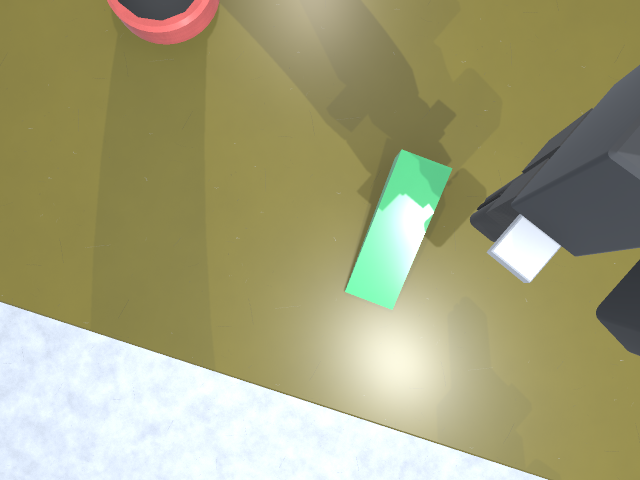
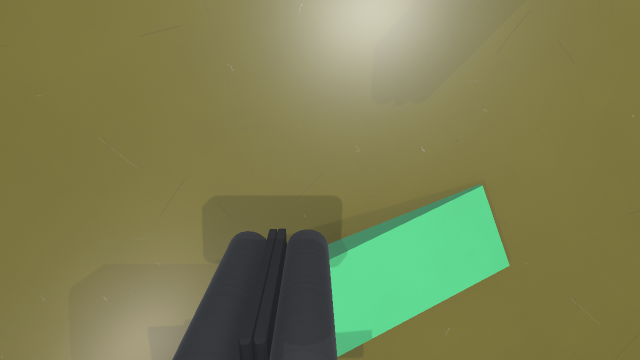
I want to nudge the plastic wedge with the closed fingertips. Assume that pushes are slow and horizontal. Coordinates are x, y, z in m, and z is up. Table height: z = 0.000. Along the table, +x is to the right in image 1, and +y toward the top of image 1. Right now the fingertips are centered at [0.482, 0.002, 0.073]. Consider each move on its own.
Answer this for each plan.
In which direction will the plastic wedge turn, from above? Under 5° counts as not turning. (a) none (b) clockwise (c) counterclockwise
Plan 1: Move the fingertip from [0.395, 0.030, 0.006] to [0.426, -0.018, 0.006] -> c
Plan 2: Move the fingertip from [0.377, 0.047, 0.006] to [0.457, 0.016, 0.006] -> b
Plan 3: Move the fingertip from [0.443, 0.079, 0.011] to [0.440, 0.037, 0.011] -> a
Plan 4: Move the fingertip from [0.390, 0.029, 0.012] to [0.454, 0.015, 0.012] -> b
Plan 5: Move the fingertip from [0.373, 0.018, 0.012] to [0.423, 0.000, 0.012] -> c
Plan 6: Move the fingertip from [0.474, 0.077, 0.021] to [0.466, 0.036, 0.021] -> b
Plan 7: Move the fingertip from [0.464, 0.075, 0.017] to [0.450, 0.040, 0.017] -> a
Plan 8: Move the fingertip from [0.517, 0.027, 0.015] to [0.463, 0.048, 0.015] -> c
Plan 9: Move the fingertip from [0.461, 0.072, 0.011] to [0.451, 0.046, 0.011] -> a
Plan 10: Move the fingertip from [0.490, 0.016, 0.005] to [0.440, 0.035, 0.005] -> c
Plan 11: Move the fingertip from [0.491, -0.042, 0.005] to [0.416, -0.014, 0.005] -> b
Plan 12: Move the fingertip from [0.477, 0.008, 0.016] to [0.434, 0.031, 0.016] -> c
